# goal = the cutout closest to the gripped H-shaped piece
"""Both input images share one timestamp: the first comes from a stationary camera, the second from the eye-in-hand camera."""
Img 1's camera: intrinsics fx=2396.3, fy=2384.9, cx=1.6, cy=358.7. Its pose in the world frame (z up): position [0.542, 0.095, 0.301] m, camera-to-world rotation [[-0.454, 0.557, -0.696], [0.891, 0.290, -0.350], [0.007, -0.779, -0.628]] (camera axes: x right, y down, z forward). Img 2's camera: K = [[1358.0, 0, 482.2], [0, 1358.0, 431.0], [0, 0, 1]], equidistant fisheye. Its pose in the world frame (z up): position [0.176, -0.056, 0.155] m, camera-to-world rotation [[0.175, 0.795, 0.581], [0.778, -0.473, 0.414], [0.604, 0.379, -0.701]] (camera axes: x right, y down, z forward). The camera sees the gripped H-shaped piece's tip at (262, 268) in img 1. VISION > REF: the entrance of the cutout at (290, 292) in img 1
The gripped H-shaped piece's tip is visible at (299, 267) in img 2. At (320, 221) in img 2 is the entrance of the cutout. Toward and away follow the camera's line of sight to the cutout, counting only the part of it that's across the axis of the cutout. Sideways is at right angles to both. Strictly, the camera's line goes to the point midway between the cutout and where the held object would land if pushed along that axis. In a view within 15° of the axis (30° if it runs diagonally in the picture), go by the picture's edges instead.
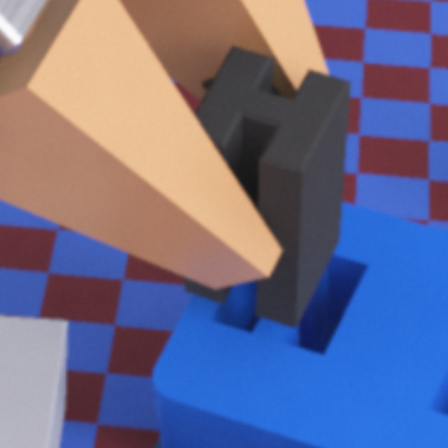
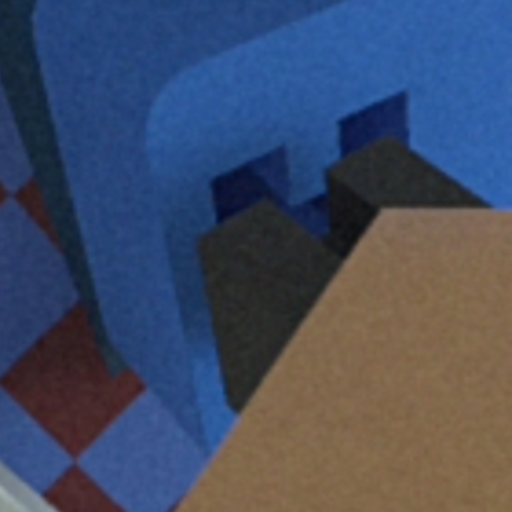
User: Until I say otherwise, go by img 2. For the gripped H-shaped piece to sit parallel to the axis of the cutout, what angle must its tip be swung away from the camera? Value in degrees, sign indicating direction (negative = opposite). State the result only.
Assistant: 2
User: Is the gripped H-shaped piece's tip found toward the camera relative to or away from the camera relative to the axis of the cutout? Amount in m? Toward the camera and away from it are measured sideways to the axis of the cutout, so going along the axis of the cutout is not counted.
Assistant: 0.0027 m toward
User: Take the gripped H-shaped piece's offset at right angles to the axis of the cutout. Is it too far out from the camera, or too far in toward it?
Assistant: Too far in toward the camera, 2.7 mm.
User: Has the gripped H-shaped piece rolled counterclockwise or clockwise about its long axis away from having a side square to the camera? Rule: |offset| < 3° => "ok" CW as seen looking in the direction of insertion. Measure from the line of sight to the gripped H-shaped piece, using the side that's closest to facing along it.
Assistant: Clockwise
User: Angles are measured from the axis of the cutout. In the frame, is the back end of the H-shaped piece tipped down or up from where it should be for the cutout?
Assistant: up
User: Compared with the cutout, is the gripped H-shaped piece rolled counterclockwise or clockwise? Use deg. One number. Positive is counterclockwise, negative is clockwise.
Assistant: 0
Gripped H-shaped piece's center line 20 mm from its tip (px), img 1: (264, 196)
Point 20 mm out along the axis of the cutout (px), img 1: (286, 219)
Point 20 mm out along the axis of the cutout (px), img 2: (455, 344)
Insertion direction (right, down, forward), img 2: [-0.63, -0.60, 0.50]
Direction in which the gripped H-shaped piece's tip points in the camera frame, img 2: [-0.67, -0.57, 0.47]
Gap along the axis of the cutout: 0.0043 m
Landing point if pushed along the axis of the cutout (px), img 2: (273, 242)
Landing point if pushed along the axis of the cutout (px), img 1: (263, 283)
